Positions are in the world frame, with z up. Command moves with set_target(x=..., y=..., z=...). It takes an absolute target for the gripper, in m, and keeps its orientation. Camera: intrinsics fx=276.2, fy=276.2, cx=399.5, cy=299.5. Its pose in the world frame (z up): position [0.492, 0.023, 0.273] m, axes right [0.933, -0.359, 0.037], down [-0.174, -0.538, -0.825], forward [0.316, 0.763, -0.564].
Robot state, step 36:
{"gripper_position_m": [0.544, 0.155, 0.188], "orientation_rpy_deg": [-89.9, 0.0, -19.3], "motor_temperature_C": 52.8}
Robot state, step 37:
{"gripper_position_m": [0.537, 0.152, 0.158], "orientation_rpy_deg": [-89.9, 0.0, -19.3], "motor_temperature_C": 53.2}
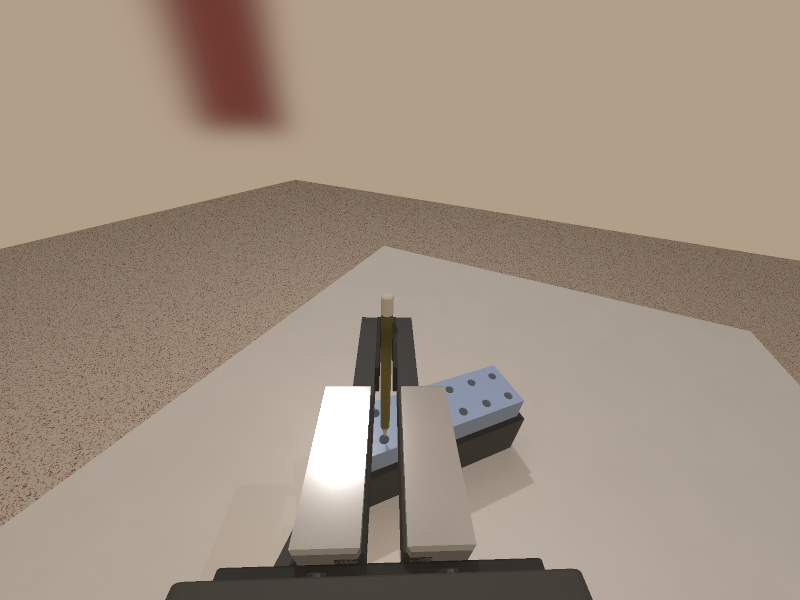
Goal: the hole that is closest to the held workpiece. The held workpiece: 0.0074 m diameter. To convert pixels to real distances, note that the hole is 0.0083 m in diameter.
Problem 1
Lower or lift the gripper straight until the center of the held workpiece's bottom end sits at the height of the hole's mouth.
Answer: set_target(x=0.537, y=0.152, z=0.151)
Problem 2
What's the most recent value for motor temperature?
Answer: 53.2 C
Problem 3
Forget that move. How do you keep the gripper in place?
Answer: set_target(x=0.537, y=0.152, z=0.158)
